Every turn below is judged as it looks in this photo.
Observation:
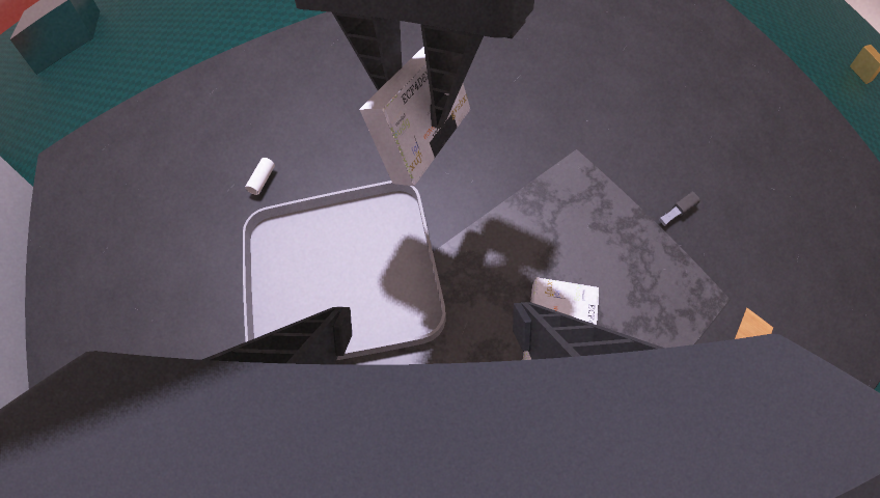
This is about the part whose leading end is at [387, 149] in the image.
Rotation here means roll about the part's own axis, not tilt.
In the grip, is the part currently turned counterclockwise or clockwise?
Counterclockwise
